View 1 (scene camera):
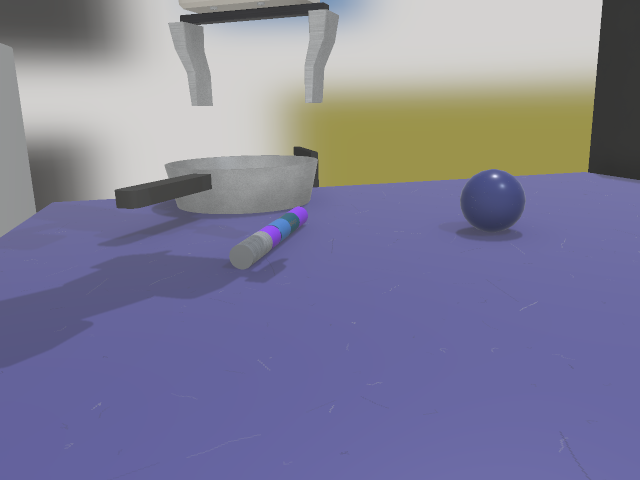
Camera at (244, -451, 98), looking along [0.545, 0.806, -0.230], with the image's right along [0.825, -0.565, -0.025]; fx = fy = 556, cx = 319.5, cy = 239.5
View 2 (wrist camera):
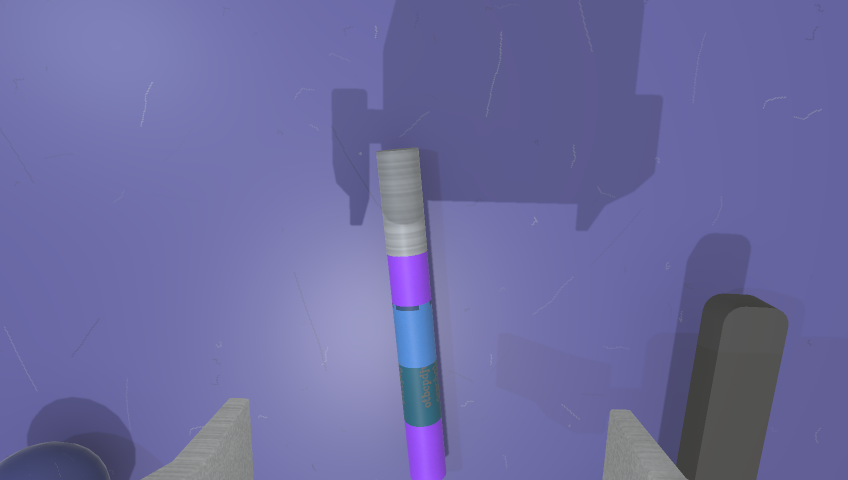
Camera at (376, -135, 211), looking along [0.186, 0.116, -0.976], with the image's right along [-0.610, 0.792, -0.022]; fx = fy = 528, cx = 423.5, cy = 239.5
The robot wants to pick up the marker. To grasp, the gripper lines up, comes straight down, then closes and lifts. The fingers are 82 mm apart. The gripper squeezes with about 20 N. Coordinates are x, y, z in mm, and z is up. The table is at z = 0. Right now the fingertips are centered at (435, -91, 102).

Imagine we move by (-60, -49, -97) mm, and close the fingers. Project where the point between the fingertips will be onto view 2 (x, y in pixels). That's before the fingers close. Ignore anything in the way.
(426, 111)

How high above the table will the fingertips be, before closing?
5 mm

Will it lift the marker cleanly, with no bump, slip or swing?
No.
